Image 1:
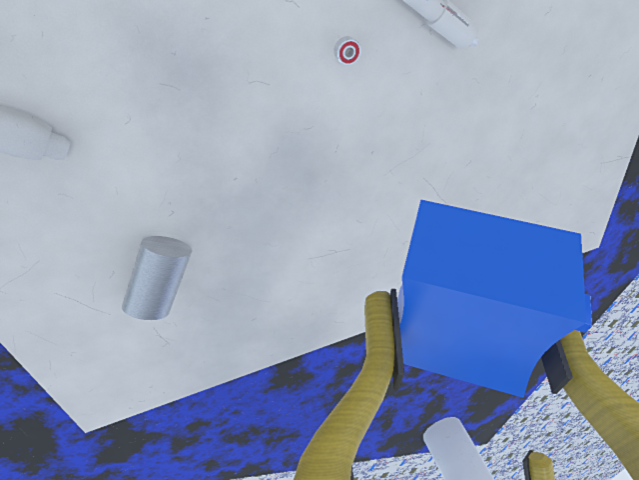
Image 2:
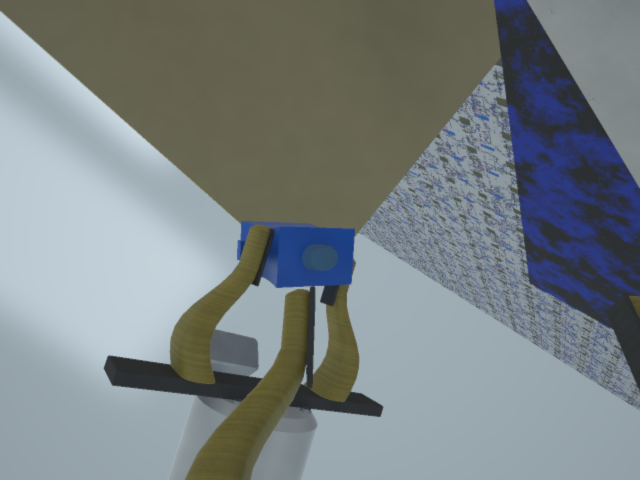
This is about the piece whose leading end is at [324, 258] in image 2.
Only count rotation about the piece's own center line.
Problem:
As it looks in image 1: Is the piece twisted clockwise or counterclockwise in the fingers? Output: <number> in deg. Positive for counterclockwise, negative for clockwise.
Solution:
-16

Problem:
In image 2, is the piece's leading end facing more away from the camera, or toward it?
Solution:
toward

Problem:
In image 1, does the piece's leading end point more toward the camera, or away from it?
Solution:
away

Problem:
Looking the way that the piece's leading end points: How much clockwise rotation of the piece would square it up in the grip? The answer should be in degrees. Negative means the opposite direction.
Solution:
-16
